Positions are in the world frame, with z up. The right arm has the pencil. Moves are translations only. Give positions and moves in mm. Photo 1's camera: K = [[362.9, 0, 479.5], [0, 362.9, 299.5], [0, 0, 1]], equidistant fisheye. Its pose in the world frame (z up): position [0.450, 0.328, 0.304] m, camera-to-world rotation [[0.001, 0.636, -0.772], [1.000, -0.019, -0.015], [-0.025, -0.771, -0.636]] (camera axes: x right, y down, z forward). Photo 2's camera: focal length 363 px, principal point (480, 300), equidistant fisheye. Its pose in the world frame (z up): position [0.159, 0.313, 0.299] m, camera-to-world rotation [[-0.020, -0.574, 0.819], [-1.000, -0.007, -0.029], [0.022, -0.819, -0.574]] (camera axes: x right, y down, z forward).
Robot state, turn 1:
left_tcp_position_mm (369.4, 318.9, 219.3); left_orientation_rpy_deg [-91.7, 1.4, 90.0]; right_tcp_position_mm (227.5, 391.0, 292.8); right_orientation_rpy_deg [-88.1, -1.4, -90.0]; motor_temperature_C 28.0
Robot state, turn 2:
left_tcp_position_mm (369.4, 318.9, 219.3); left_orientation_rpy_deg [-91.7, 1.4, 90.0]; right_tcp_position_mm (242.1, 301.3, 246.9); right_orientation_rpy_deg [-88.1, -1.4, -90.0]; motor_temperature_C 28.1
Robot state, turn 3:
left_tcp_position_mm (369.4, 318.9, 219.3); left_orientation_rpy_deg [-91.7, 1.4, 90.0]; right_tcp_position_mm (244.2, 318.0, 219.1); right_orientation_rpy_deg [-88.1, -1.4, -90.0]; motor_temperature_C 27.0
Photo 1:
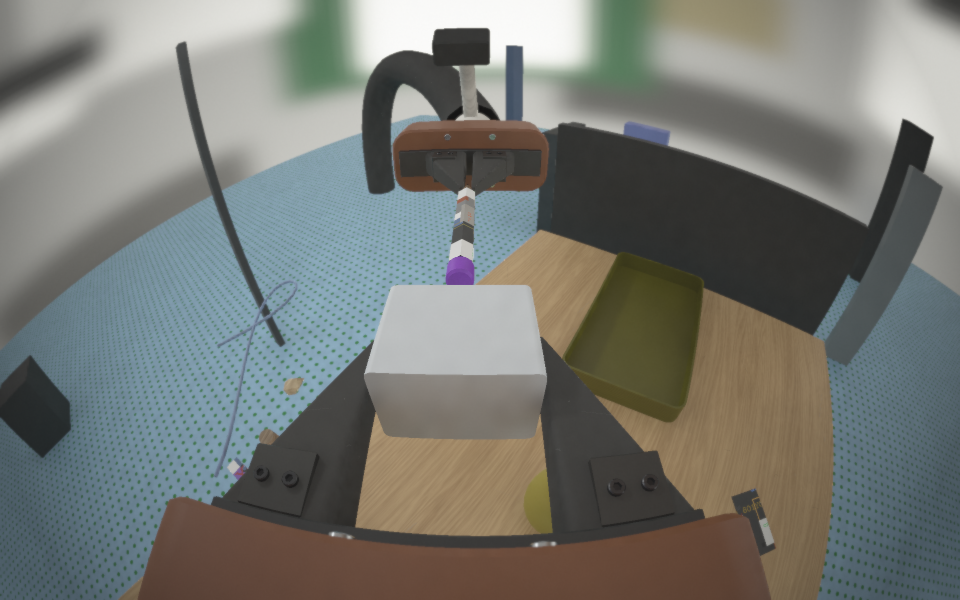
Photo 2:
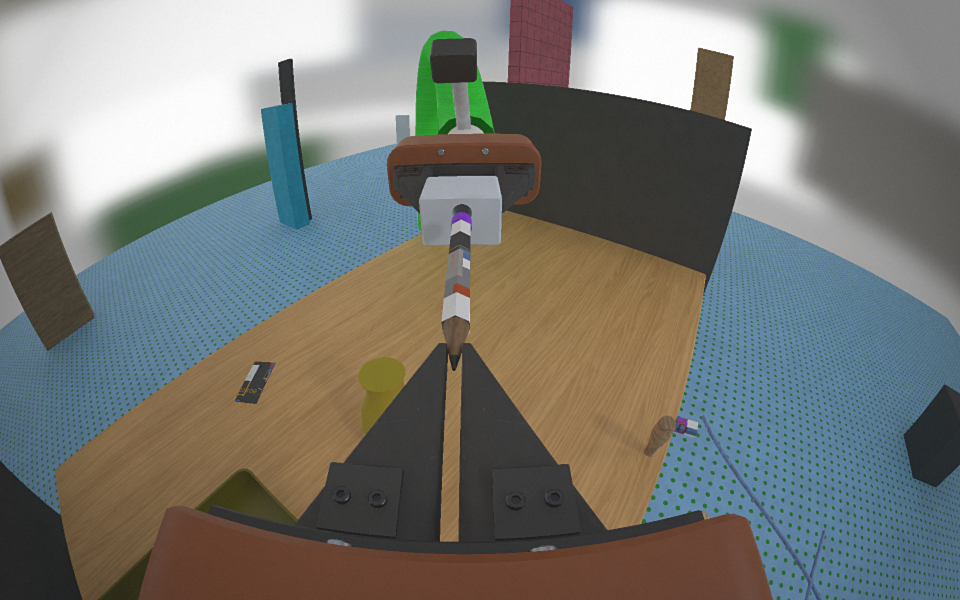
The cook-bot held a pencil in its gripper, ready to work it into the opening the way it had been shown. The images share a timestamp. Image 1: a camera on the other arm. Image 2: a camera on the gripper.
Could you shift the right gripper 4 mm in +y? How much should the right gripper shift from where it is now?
(0.0, 4.0, 0.0)
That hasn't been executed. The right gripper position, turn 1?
(227.5, 391.0, 292.8)
